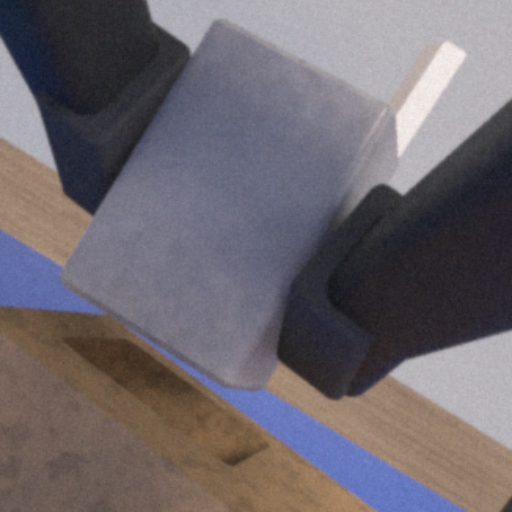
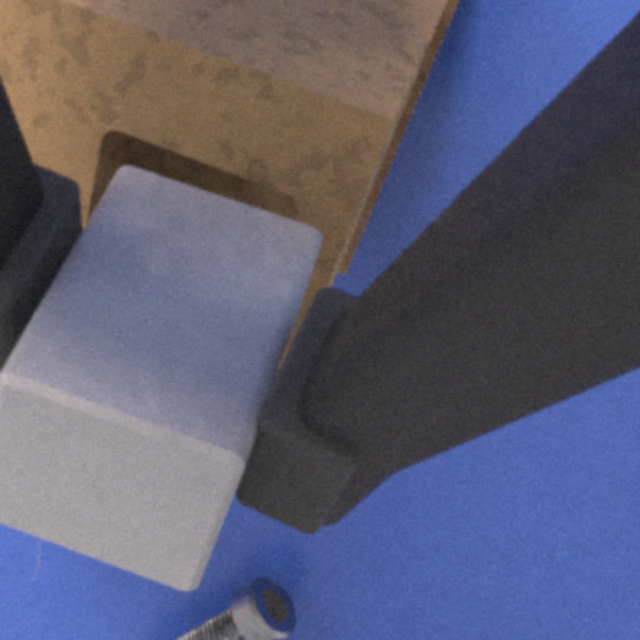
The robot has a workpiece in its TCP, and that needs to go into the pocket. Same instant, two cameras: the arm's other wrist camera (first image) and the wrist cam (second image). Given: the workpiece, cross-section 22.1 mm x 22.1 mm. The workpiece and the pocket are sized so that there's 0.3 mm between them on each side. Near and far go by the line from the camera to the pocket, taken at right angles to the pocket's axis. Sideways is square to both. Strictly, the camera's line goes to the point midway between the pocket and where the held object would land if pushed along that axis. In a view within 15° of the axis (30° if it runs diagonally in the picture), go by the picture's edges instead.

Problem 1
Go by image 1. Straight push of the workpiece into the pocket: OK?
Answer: Not yet. Tilt the workpiece's back end 3° to the right and 5° toward the viewer, pivoting on its leading end. Move the workpiece 4.2 mm to the right and 0.6 mm away from the viewer. Then push it straight in.
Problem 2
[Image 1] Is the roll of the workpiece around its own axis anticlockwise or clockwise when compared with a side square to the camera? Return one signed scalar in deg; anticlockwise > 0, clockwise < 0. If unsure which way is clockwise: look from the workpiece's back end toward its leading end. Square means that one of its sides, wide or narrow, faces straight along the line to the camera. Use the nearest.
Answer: -14
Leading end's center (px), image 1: (164, 341)
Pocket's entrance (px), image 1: (172, 395)
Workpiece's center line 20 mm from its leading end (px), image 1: (256, 189)
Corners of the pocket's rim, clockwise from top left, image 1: (56, 337), (128, 338), (272, 444), (230, 468)
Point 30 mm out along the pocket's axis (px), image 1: (321, 174)
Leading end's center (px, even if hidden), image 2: (201, 272)
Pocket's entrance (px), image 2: (179, 247)
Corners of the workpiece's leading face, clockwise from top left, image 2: (126, 165), (318, 230), (267, 366), (100, 308)
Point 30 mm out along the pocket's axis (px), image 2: (74, 411)
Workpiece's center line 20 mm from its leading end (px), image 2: (145, 398)
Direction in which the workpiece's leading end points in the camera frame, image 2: [0.32, -0.71, 0.62]
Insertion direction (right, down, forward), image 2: [0.37, -0.64, 0.67]
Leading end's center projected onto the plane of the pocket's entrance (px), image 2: (214, 249)
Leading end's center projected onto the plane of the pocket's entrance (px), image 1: (141, 375)
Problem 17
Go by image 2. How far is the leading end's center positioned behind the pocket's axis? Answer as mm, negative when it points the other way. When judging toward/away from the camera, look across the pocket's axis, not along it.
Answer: -2.4
